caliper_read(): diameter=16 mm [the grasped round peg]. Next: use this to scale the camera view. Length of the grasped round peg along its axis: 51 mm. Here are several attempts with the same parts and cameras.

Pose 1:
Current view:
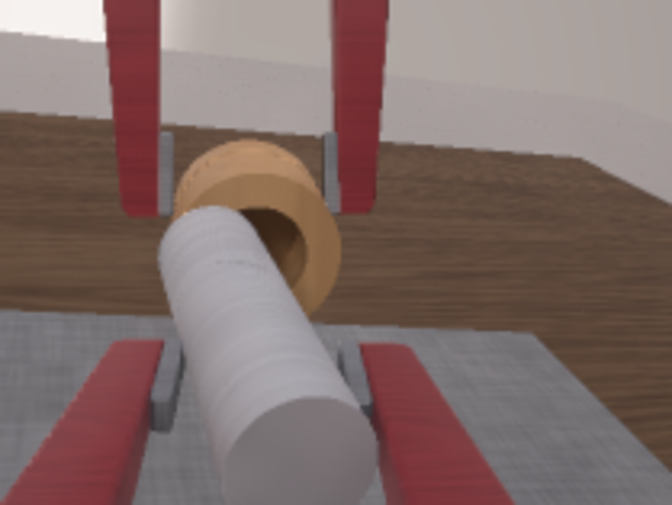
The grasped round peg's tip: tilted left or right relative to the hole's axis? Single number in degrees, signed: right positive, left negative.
-8
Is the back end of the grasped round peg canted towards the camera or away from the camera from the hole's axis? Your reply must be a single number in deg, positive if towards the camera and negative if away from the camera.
-4
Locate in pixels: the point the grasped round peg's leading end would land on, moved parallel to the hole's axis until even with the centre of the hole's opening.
[208, 250]

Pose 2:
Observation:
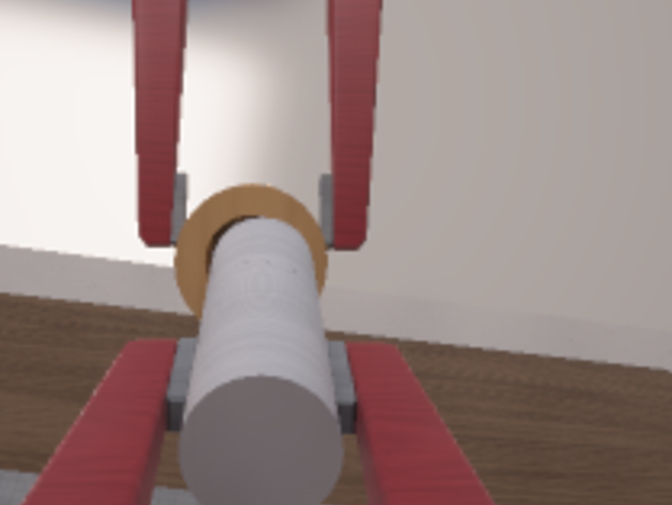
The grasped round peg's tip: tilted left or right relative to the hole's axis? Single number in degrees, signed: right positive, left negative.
0
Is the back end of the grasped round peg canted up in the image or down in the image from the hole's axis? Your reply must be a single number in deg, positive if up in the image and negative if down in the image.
-14
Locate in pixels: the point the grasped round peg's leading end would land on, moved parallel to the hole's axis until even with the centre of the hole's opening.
[262, 256]

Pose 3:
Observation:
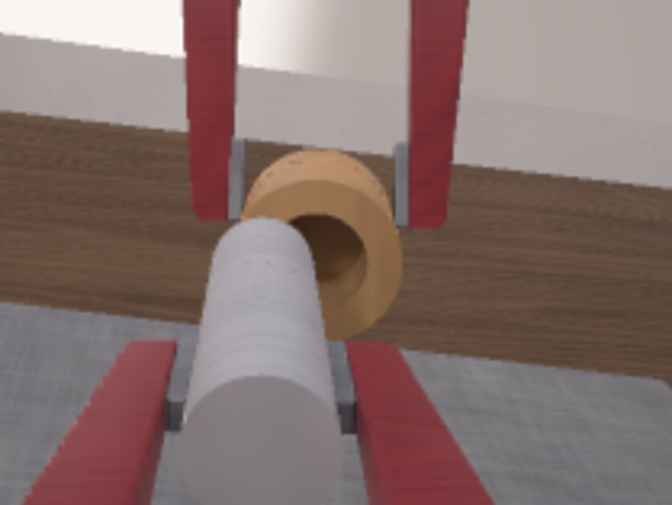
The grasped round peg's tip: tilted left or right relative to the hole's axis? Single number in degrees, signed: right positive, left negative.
-4
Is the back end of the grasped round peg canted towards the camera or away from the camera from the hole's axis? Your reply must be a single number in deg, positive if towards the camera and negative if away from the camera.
1
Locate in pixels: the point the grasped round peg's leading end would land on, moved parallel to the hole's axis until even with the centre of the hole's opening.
[263, 262]

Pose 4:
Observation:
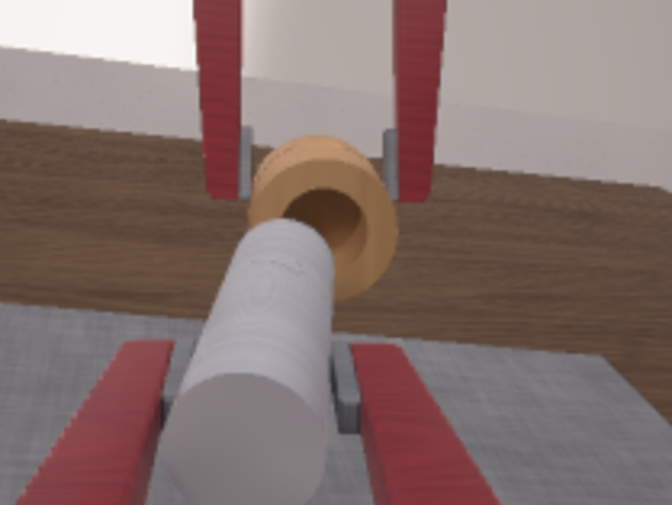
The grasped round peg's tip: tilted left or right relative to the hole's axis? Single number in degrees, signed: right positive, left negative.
6
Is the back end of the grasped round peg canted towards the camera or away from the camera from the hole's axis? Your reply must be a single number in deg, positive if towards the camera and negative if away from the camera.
1
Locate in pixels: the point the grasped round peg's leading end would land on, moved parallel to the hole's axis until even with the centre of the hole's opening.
[280, 229]

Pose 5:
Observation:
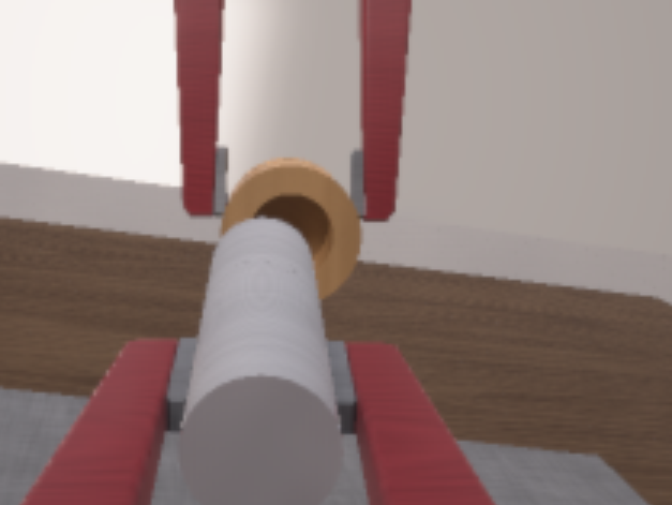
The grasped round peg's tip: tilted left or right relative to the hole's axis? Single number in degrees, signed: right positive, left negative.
0
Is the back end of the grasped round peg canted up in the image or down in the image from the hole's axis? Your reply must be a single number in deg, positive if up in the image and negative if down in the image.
-9
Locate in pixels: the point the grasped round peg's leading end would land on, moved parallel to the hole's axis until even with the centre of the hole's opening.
[262, 236]

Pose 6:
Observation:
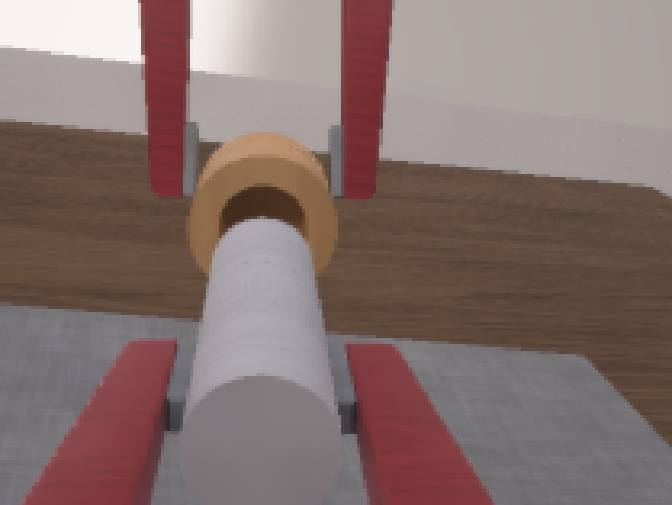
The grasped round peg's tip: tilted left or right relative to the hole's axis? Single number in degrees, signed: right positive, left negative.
0
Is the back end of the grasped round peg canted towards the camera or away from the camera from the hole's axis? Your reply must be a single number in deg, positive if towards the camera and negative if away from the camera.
0
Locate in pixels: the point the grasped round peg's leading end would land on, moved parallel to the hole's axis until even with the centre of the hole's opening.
[262, 228]

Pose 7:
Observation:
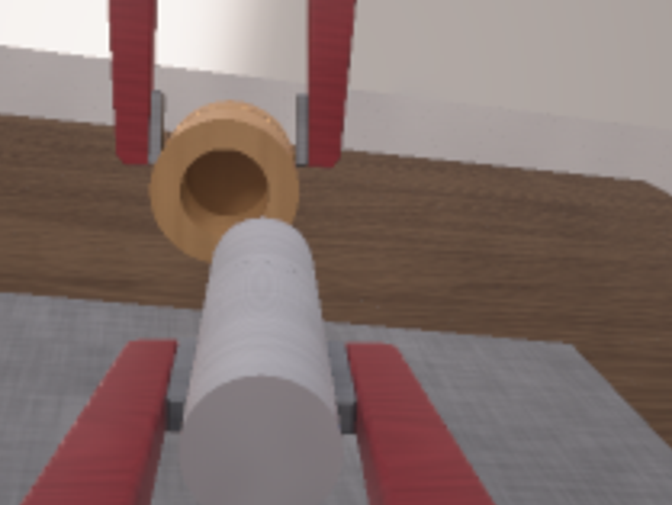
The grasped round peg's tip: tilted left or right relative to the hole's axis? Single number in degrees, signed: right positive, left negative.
0
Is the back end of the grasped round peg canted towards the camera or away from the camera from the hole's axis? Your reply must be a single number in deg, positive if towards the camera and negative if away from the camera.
0
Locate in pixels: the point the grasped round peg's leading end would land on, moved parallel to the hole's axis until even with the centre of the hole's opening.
[262, 226]
